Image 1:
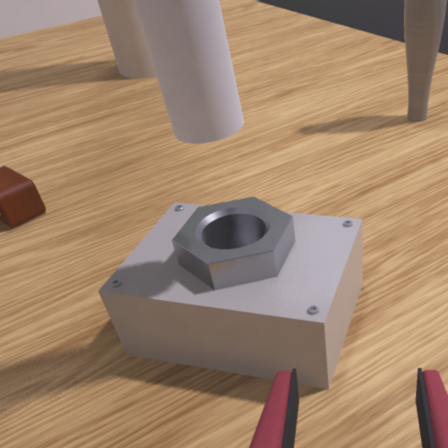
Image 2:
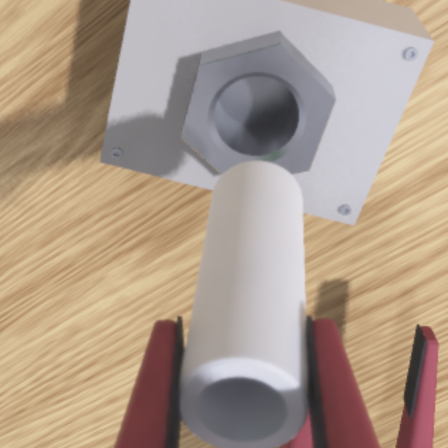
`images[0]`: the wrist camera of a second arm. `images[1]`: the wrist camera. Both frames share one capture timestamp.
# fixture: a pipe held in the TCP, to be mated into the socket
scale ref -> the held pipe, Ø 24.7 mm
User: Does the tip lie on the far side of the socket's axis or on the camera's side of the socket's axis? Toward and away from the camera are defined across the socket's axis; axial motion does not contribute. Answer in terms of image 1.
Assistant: Camera's side
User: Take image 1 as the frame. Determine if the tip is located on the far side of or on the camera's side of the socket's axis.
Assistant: Camera's side
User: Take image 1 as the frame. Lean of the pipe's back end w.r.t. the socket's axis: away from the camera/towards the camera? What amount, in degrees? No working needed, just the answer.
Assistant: 0°
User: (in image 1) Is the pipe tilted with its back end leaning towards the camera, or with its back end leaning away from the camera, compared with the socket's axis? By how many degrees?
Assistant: 0°
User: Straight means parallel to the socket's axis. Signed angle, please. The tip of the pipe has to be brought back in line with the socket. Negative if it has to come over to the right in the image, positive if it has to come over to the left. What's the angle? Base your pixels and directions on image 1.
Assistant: 3°
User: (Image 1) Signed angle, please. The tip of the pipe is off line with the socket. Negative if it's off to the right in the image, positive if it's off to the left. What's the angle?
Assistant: -3°
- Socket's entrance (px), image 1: (233,227)
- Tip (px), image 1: (209,127)
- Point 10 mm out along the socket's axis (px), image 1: (228,206)
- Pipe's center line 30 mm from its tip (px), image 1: (185,33)
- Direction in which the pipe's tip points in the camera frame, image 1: [0.11, 0.71, 0.70]
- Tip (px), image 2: (256,201)
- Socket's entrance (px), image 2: (256,119)
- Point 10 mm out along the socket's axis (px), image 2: (256,132)
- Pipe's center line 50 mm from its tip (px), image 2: (248,316)
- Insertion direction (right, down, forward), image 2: [0.08, -0.54, 0.84]
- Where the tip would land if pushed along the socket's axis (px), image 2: (255,134)
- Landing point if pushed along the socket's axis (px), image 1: (231,234)
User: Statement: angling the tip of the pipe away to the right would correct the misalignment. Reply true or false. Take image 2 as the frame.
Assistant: false
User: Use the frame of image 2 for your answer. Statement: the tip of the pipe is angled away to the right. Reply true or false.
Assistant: true
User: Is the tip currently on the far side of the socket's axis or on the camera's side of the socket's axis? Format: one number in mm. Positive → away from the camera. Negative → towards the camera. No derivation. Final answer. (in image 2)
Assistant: 5
